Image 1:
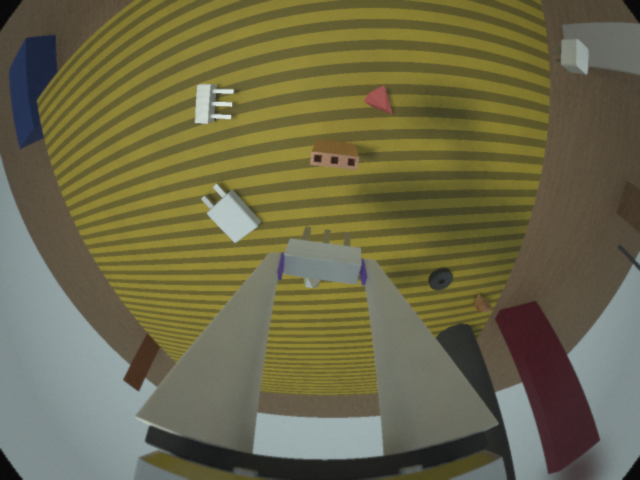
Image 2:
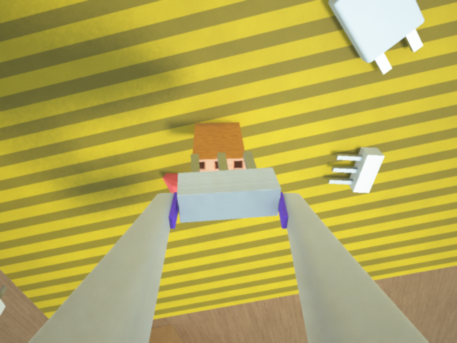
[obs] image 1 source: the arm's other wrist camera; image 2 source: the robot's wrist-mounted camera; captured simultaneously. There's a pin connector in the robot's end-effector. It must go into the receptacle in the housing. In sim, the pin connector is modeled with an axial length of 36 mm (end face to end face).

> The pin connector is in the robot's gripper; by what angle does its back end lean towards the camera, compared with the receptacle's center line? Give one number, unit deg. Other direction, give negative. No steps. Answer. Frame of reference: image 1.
0
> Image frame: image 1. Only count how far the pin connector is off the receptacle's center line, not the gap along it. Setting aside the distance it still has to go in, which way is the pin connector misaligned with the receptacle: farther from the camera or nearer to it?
Farther
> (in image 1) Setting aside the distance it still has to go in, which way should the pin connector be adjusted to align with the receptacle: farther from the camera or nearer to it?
Nearer
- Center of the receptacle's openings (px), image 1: [334, 160]
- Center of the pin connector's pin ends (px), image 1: [327, 232]
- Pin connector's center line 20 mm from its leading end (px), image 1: [324, 251]
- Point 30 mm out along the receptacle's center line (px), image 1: [334, 173]
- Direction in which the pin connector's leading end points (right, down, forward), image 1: [0.11, -0.55, 0.83]
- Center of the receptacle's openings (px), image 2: [219, 165]
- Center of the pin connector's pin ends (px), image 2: [221, 155]
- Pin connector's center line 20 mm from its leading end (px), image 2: [225, 181]
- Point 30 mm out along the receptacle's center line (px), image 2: [220, 195]
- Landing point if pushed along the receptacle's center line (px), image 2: [218, 117]
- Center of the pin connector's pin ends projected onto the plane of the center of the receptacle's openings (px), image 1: [329, 202]
